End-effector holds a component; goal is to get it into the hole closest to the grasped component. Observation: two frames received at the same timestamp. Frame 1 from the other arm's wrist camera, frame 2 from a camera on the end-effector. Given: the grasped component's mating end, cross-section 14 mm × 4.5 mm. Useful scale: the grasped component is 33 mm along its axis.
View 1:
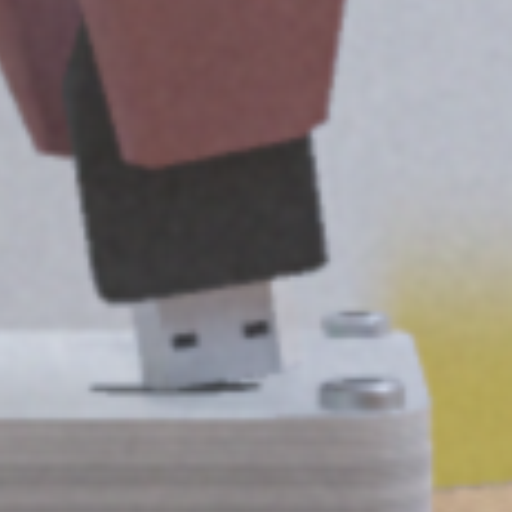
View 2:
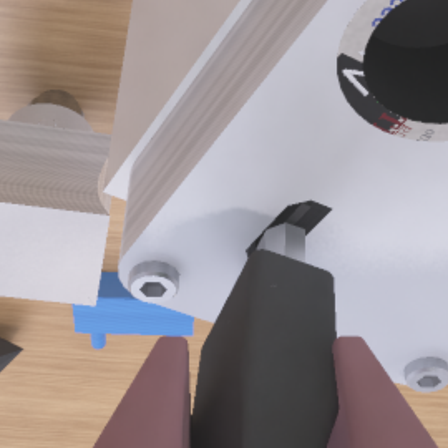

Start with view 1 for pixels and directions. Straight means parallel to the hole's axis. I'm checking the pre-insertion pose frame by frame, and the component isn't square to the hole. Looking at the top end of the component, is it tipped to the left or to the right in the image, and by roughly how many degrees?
To the left, about 7°
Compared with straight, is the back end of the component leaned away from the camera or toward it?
Toward the camera
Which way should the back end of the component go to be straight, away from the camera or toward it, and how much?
Away from the camera, 9 degrees.
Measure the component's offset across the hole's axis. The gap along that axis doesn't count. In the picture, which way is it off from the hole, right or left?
right
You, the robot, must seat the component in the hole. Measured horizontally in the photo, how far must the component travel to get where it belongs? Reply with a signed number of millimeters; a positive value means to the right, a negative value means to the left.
-4.3 mm
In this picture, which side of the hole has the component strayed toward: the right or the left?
It has strayed toward the right.
